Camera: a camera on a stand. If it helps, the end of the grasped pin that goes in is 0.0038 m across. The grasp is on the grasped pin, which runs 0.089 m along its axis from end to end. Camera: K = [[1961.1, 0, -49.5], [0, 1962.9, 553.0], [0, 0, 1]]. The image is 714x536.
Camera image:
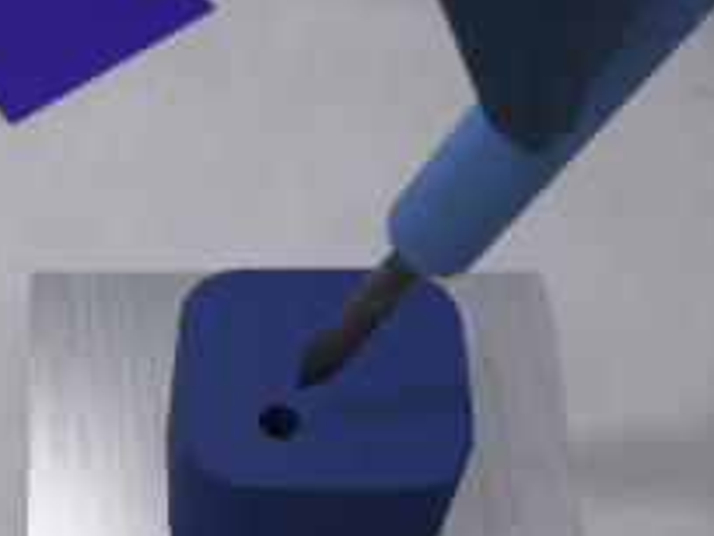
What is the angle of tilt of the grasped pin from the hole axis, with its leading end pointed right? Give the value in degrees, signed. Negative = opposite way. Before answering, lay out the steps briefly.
Leading end at (299, 386)
30 mm back along its center line: (416, 252)
If it were straight, that would be at (340, 205)
The difference has a component of 84.3 px right
At about 11.4 px/mm, that's 84.3 / 11.4 = 7.4 mm
Its tail end leans asin(7.4 / 30) = 14° that way, so its leading end points left
So: -14
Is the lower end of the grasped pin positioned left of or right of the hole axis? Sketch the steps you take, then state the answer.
Leading end at (299, 386), hole at (279, 421)
Gap along the axis ≈ 8.1 mm
Pushed straight in, it lands at (290, 427)
Its miss has a component of 11.5 px right
Scale that way ≈ 9.48 px/mm
Offset = 11.5 / 9.48 = 1.2 mm
So: Right
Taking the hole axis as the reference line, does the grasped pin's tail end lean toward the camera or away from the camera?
Toward
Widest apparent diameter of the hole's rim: 42 px
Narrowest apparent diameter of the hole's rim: 35 px
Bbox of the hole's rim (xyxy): [259, 404, 300, 439]
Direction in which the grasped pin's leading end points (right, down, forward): [-0.18, 0.32, 0.93]
